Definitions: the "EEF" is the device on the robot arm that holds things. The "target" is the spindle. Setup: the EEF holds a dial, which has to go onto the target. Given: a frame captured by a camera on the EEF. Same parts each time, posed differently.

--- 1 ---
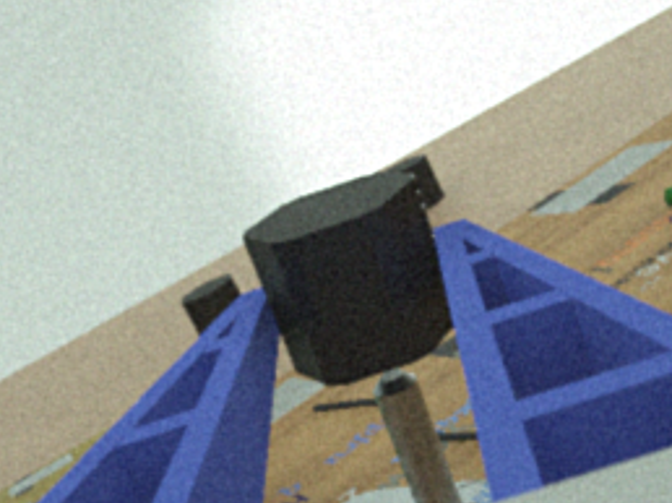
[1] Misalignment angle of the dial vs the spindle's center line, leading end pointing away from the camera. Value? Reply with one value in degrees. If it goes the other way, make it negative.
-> 0
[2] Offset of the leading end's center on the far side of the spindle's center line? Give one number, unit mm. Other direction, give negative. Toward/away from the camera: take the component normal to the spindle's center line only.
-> 0
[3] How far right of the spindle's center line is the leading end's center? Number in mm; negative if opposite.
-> 0
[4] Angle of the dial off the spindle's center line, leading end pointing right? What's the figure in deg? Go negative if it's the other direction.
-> 0
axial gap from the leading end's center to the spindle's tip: 5 mm

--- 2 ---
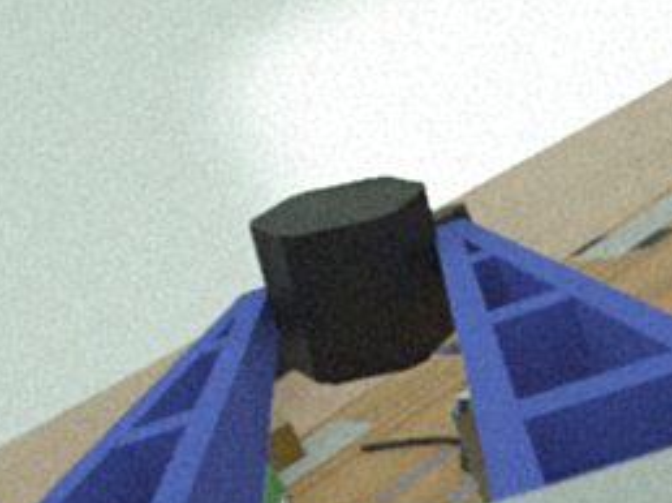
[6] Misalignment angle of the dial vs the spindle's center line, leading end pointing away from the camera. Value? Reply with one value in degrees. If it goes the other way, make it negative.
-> +5
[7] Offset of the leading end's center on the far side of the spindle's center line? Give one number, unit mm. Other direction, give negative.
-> +2
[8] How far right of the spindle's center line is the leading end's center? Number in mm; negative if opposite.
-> -11
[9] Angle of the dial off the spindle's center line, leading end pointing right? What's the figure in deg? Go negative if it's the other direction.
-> -6
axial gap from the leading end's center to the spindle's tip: 11 mm

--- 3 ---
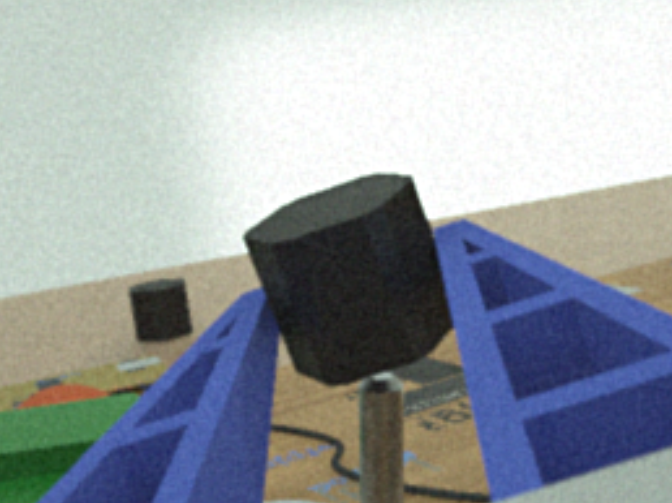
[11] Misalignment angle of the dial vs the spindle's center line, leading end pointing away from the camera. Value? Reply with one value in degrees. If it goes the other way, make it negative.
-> +5
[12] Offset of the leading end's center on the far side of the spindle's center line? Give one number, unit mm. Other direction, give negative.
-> -4
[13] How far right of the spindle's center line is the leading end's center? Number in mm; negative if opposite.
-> 0
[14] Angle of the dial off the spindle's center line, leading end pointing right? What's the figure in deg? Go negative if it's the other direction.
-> +19
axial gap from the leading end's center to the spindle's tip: 6 mm

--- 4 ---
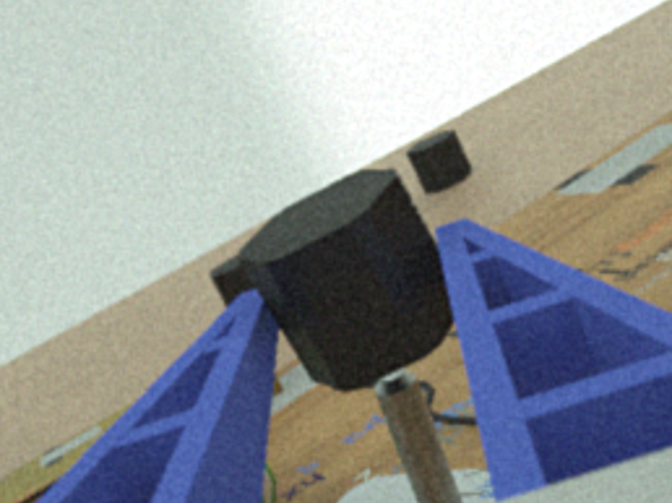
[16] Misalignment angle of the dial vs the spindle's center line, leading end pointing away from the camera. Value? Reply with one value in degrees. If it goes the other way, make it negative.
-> +1
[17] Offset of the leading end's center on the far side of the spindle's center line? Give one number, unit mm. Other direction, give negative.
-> -4
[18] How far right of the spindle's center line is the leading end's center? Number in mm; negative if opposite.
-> +1
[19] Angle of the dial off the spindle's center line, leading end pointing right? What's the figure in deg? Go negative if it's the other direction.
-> +9
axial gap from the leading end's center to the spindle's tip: 7 mm

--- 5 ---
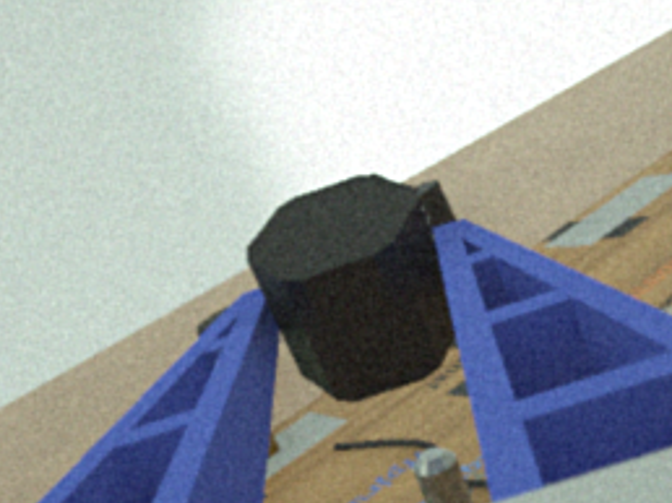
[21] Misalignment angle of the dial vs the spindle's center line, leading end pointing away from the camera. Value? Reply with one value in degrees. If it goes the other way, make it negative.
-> +14
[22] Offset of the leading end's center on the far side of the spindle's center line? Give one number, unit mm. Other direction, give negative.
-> +4
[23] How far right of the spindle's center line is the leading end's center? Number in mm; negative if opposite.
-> -1
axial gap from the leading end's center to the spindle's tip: 17 mm

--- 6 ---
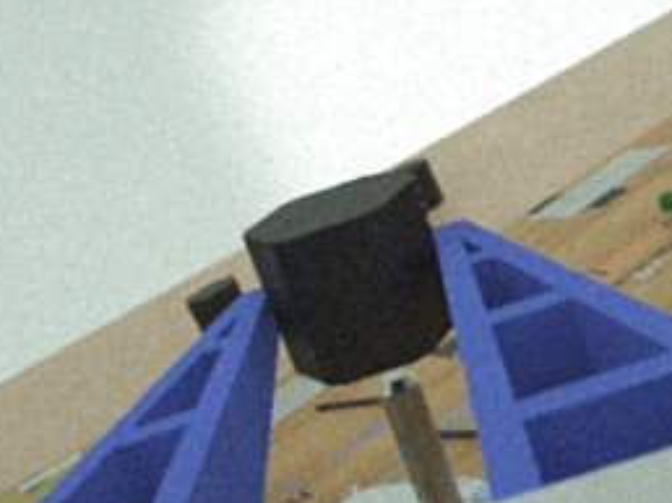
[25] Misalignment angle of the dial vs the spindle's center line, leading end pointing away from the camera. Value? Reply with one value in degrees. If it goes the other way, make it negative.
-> 0
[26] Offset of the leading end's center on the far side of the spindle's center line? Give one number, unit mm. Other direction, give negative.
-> -8
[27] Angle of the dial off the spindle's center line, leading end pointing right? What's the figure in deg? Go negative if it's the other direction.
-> 0
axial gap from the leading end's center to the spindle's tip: 9 mm

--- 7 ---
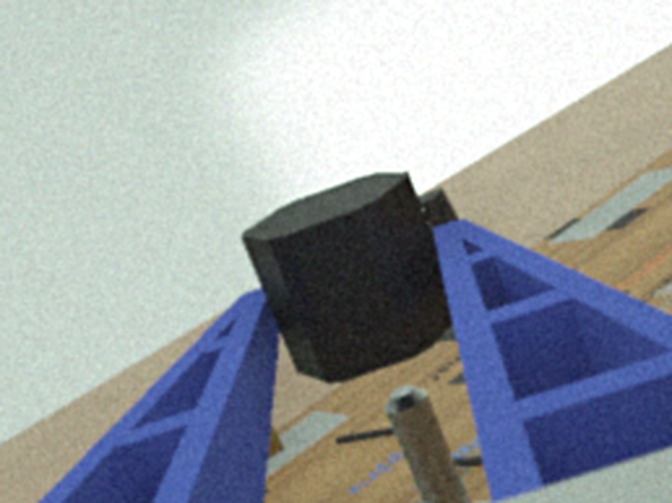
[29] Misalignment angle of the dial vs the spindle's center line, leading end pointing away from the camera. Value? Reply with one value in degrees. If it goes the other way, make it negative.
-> 0
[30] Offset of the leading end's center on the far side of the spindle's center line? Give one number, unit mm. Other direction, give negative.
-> -2
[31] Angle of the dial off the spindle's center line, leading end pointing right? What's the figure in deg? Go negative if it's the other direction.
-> -1
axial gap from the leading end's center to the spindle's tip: 9 mm

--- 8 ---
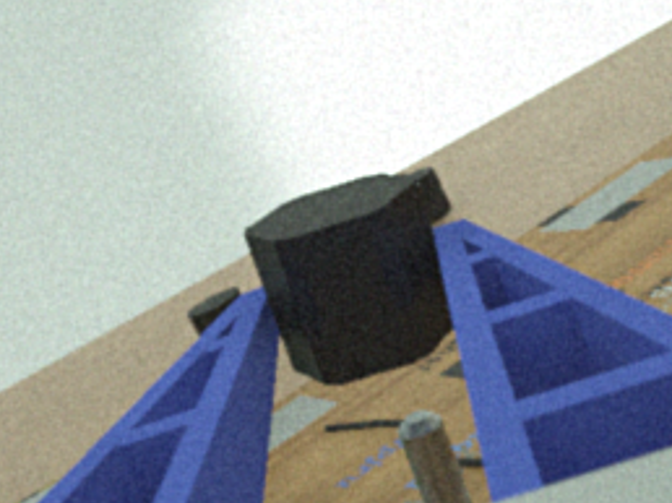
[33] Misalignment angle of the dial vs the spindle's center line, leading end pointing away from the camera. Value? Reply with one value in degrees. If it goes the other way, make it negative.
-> 0
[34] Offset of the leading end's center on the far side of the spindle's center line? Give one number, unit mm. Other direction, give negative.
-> +4
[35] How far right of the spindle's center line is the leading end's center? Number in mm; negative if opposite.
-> -2
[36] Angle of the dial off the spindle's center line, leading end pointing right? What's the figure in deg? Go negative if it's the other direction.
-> -1
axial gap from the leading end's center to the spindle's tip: 11 mm
